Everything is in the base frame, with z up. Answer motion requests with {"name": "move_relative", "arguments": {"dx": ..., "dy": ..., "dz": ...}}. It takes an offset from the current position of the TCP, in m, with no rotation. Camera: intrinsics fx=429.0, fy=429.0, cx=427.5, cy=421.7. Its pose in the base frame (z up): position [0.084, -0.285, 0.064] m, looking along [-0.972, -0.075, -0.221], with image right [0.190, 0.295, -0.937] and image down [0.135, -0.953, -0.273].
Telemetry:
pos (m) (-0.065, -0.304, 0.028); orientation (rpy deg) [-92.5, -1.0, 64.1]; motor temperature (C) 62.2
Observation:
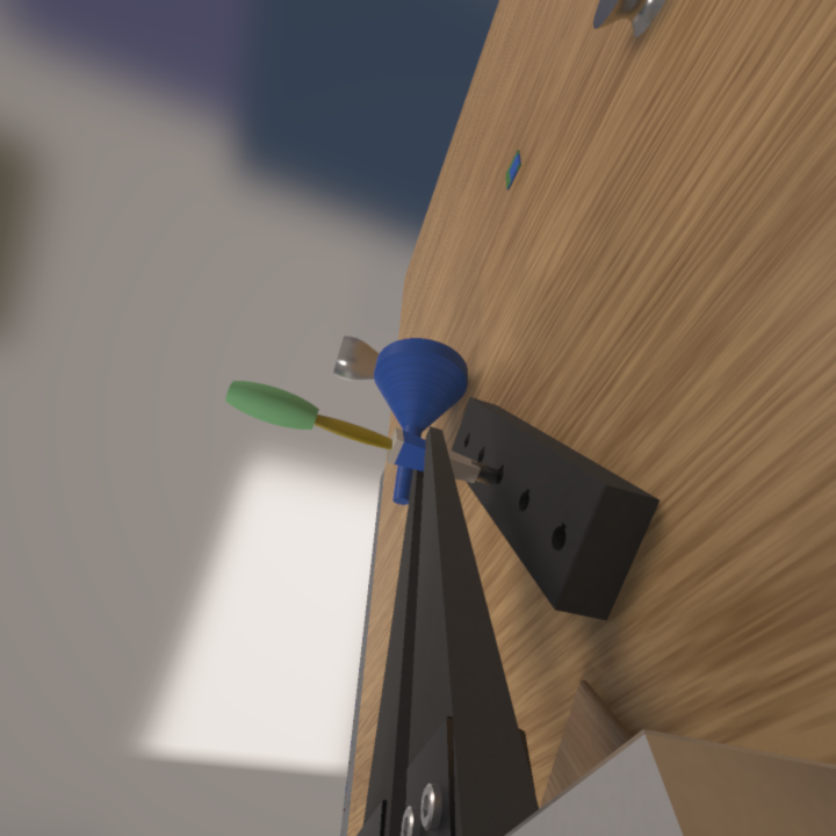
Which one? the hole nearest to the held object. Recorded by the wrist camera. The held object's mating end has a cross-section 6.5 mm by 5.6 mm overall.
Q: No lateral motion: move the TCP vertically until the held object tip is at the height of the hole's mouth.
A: {"name": "move_relative", "arguments": {"dx": 0.000, "dy": 0.000, "dz": -0.002}}
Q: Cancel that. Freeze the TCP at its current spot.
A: {"name": "move_relative", "arguments": {"dx": 0.000, "dy": 0.000, "dz": 0.000}}
